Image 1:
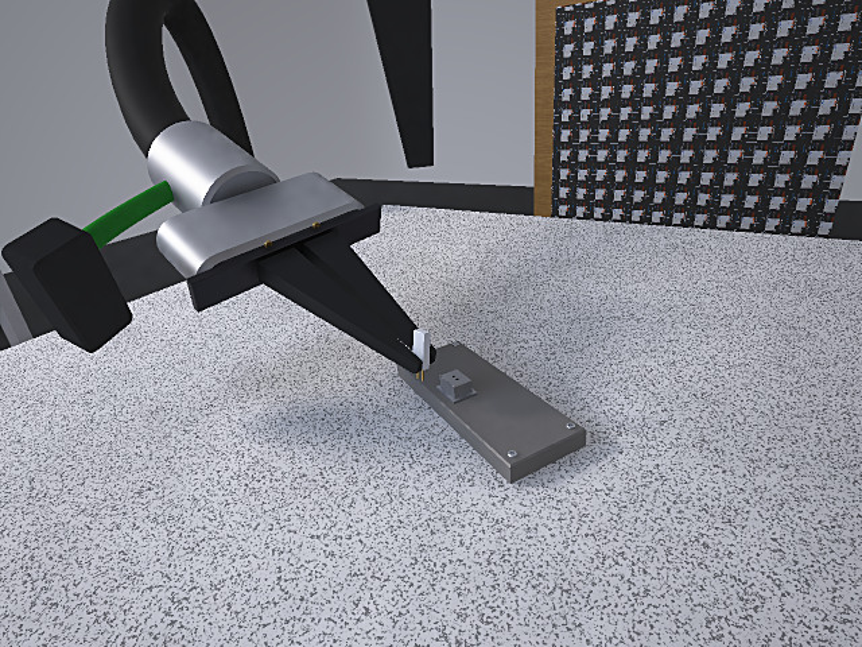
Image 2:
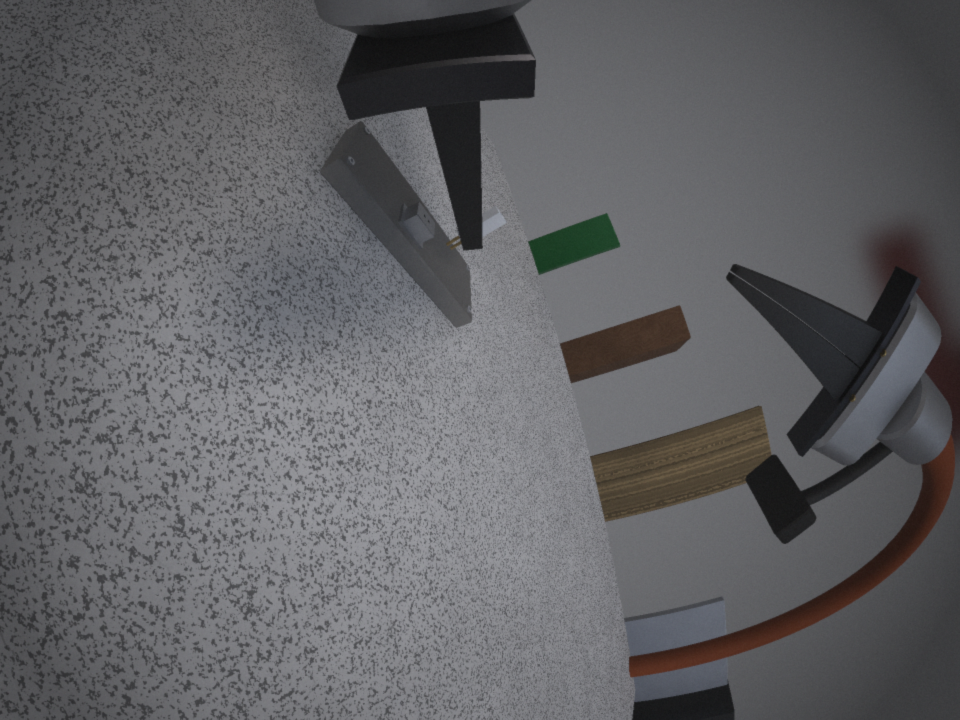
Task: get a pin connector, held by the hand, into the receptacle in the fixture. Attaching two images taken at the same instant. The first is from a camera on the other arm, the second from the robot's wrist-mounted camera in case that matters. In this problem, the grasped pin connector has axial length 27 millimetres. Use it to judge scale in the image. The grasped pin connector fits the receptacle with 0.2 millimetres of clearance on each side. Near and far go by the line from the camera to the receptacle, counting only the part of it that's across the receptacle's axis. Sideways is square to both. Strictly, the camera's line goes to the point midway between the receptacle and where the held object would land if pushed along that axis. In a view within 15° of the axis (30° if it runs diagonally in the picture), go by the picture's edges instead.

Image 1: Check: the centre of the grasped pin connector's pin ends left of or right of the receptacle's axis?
Left
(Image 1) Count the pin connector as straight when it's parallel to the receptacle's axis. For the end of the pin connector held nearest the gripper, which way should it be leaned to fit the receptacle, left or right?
left
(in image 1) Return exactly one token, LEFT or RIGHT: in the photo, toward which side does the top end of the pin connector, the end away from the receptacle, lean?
RIGHT
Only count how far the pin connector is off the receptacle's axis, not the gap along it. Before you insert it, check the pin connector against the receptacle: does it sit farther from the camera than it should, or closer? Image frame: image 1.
Closer
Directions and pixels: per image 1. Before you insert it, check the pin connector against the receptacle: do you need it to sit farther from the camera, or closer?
Farther
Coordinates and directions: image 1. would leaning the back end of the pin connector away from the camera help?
no
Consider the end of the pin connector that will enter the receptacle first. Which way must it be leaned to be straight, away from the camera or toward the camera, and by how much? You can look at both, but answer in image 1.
Away from the camera, 8°
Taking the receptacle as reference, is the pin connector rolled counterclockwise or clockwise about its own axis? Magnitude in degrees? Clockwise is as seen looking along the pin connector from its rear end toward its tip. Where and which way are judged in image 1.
Can't tell exactly from this view: probably between 20° clockwise and 20° counterclockwise. A closer look or another angle would help.
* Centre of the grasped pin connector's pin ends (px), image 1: (420, 379)
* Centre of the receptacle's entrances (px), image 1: (455, 377)
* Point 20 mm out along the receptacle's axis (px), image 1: (453, 346)
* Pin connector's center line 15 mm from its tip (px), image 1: (421, 353)
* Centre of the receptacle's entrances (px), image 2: (427, 219)
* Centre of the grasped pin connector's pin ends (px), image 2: (448, 246)
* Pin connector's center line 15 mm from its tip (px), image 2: (477, 228)
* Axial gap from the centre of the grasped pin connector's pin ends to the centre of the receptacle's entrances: 0.0102 m
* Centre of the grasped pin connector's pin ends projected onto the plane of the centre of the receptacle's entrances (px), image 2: (429, 255)
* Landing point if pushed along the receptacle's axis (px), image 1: (422, 395)
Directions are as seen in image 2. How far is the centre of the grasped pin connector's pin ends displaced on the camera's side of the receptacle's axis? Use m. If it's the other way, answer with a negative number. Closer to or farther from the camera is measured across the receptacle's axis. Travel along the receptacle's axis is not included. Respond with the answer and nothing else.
0.0184
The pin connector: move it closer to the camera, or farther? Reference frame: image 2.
Farther
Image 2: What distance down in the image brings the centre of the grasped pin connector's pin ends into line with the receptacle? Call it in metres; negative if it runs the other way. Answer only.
-0.0162
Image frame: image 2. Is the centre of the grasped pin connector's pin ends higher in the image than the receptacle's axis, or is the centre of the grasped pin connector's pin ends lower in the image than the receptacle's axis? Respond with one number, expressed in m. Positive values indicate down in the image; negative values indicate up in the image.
0.0162
